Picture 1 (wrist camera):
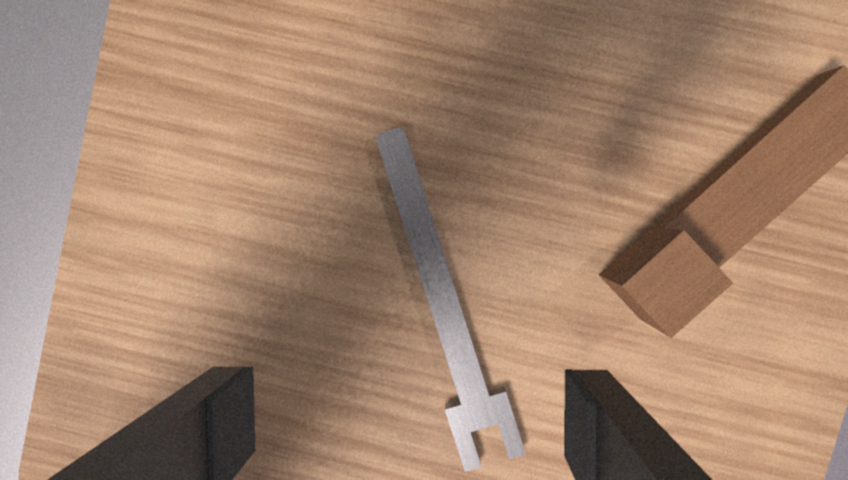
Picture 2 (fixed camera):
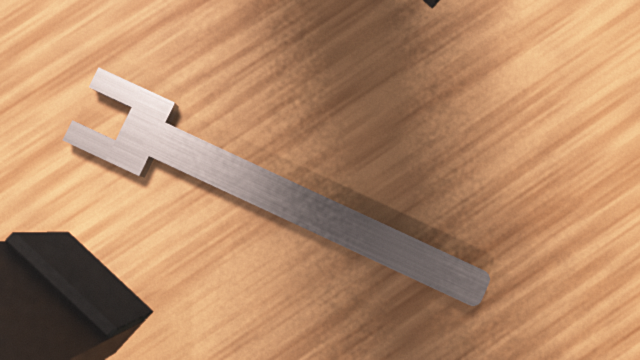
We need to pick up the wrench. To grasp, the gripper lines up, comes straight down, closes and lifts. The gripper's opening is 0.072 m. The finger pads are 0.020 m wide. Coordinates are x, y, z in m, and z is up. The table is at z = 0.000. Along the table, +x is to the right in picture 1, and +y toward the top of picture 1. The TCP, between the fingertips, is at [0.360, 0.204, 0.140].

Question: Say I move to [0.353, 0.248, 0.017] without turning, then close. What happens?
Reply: The fingers miss it, and close on air.

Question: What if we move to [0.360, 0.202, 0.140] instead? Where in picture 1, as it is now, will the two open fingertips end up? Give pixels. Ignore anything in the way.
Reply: [255, 415] and [563, 419]

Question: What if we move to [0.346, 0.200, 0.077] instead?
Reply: [280, 352] and [485, 353]

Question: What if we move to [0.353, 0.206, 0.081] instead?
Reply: [297, 339] and [508, 340]

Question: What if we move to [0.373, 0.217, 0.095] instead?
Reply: [346, 315] and [576, 316]
